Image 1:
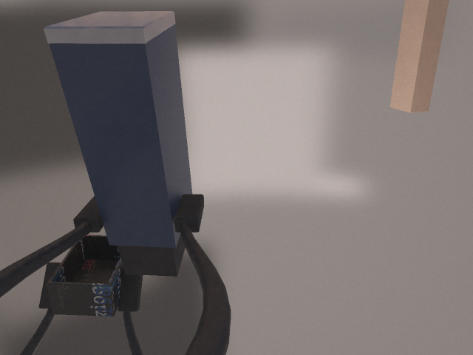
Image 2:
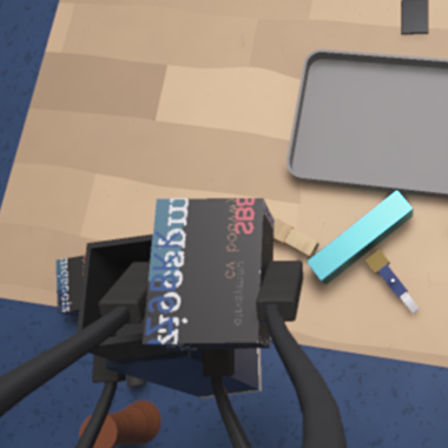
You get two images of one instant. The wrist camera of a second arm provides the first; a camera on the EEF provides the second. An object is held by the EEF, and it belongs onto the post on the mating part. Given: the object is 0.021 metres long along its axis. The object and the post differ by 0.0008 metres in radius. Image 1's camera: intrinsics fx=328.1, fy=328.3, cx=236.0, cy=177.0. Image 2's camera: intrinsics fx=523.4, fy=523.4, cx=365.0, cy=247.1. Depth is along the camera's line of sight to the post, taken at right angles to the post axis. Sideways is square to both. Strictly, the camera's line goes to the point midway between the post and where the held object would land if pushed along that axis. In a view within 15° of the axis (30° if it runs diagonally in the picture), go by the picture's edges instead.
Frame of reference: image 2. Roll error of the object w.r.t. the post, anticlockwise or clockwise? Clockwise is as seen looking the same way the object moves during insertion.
clockwise
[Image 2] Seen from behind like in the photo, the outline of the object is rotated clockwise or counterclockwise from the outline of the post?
clockwise
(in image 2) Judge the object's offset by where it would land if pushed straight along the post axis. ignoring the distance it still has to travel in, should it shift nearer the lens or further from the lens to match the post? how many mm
further from the lens, 31.7 mm
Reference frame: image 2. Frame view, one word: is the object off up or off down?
up
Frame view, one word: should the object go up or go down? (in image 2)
down
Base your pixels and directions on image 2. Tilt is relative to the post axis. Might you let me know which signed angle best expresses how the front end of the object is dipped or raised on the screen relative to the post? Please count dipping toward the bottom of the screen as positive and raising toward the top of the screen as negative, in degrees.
-3°
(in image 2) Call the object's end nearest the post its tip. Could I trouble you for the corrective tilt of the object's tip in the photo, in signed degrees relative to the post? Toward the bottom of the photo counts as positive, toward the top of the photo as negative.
+3°
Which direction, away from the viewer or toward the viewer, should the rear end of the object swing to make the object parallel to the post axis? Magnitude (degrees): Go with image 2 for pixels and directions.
9 deg away
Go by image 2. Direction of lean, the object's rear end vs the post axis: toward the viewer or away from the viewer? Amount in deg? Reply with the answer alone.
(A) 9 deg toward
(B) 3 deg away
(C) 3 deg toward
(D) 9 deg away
A
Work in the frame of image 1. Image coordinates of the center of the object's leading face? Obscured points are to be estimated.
(94, 257)
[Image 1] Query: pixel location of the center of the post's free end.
(160, 248)
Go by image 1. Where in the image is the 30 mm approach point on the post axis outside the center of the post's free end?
(167, 284)
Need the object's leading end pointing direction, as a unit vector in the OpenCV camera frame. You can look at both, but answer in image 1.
[0.08, -0.90, -0.43]
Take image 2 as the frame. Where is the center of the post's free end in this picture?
(119, 288)
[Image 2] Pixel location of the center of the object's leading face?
(223, 282)
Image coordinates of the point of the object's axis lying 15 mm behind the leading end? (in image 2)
(211, 272)
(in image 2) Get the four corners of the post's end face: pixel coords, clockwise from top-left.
(86, 242), (160, 232), (155, 338), (75, 348)
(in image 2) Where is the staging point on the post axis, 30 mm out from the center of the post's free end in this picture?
(65, 256)
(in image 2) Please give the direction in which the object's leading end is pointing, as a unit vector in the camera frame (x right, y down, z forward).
[-0.01, 0.26, 0.96]
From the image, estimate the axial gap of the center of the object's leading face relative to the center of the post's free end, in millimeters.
4.3
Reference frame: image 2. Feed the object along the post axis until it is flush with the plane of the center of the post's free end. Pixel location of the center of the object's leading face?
(228, 287)
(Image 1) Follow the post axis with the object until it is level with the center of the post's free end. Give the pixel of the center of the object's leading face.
(92, 252)
